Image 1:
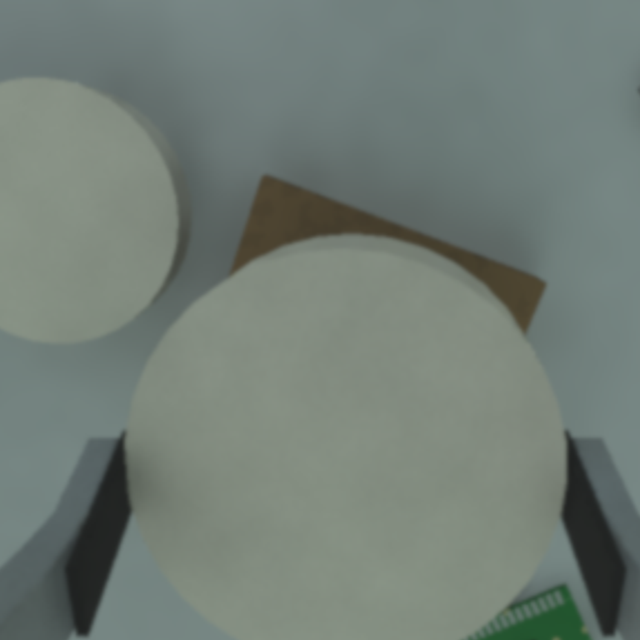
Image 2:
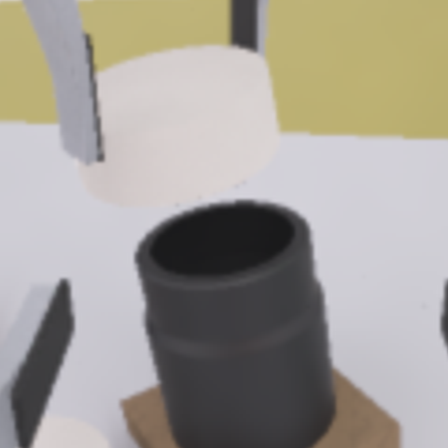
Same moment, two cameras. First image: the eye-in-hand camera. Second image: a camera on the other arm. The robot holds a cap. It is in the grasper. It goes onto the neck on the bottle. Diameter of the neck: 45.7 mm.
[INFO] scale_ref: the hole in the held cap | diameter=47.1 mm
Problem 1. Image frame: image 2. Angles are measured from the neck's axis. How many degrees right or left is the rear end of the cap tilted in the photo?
2° left.
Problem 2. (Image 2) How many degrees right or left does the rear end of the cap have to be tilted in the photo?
2° right.
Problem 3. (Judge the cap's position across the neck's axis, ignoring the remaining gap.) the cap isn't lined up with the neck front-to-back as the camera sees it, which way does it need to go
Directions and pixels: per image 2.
forward, toward the camera
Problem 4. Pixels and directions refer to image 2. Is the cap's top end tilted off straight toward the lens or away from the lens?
Toward the lens, 3 degrees.
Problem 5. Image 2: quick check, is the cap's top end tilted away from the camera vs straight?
no
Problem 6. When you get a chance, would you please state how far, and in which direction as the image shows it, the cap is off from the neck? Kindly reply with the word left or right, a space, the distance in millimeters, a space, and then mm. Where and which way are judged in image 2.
left 6 mm
